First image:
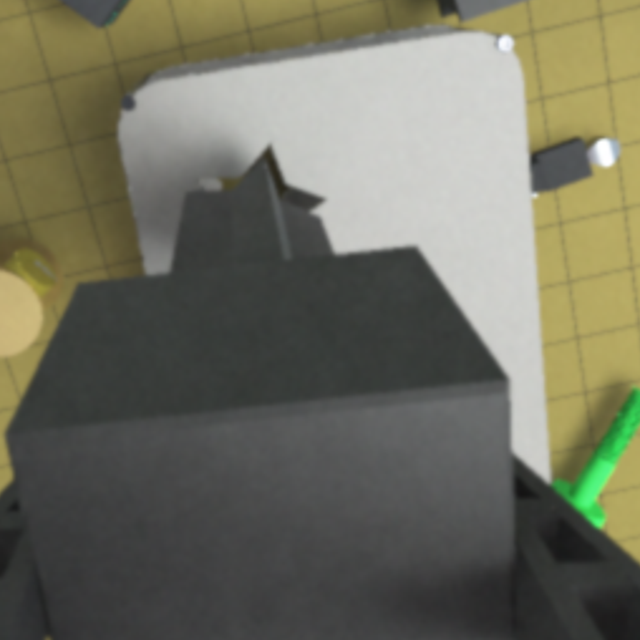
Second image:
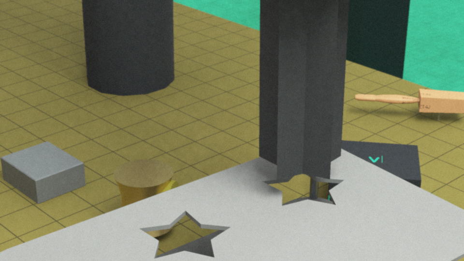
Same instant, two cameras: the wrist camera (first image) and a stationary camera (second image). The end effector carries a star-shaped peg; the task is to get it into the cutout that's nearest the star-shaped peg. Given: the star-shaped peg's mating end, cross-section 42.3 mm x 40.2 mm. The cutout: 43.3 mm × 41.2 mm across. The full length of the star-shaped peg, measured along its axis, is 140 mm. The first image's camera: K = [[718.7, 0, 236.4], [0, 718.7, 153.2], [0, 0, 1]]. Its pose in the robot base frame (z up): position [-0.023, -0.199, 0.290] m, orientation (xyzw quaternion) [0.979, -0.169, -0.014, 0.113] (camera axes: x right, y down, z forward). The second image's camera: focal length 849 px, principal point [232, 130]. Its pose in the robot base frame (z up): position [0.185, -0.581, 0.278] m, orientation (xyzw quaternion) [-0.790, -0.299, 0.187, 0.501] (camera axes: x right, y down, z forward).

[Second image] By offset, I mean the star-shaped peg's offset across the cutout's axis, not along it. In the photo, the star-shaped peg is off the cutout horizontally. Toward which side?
The left side
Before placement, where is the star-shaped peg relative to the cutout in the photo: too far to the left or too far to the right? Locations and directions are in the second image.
It's too far to the left.
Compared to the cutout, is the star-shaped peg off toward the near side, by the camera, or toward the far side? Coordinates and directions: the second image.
Toward the far side, 2.5 mm.
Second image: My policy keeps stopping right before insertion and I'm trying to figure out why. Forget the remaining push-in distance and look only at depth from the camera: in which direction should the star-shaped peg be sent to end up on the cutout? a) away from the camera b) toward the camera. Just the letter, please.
b
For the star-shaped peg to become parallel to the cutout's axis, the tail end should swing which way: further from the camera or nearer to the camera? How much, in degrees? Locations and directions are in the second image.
0°
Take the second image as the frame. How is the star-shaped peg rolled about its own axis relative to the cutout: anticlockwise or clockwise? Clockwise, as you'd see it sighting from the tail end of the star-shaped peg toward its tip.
Clockwise
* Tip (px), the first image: [249, 224]
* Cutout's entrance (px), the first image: [258, 209]
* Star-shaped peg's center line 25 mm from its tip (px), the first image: [251, 255]
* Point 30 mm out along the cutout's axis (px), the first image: [262, 241]
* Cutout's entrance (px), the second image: [304, 187]
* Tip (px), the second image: [300, 162]
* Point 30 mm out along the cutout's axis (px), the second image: [307, 134]
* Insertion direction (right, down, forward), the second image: [0.00, 0.90, 0.43]
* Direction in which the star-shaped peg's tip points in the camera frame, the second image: [0.01, 0.90, 0.43]
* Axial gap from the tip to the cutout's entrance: 12.9 mm
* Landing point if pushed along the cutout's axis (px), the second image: [299, 184]
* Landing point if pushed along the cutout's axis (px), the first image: [247, 211]
